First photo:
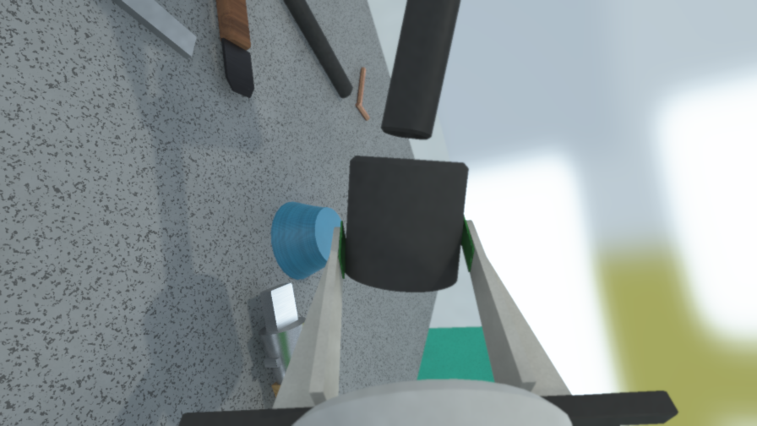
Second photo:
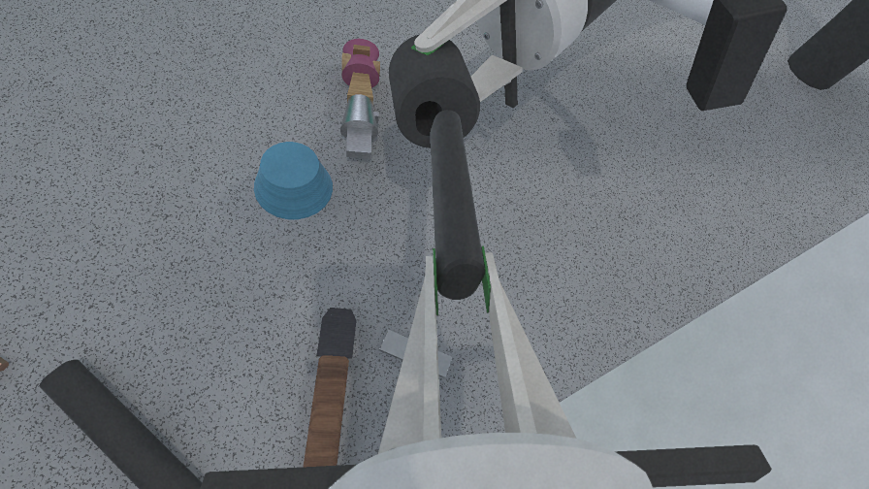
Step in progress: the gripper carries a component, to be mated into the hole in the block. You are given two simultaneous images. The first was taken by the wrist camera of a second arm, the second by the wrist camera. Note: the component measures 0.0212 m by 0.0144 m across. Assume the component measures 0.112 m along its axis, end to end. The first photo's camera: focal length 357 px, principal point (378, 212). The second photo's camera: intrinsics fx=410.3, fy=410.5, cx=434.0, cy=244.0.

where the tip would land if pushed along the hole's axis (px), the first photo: (403, 158)
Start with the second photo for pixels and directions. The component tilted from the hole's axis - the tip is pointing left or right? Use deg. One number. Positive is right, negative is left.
+5.2
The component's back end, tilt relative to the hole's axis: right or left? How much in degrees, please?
left, 5.2°
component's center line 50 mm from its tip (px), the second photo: (450, 180)
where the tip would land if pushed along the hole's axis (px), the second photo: (442, 117)
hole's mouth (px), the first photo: (406, 158)
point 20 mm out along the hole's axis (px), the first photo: (409, 109)
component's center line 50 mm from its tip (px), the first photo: (432, 7)
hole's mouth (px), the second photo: (429, 119)
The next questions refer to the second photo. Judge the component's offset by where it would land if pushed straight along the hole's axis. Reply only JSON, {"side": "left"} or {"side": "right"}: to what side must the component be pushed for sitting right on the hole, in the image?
{"side": "left"}
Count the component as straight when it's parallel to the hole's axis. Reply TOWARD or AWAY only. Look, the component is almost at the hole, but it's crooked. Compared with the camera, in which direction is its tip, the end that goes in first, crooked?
AWAY
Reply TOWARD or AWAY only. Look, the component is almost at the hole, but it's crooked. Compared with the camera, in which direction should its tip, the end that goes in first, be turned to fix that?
TOWARD
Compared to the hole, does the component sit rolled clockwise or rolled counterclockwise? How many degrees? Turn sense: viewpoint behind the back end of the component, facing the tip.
clockwise, 20.1°
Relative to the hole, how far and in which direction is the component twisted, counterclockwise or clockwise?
It's twisted 20.1° clockwise.
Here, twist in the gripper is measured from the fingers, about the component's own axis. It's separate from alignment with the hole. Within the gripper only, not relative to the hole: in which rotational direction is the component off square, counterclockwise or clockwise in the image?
Clockwise
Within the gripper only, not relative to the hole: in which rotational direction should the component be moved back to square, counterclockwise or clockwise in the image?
Counterclockwise
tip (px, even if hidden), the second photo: (445, 127)
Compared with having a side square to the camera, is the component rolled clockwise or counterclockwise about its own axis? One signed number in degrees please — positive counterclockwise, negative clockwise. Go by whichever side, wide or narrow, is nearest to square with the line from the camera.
-23.7
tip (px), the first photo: (405, 135)
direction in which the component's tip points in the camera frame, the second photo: [-0.03, -0.68, 0.73]
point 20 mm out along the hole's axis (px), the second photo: (434, 140)
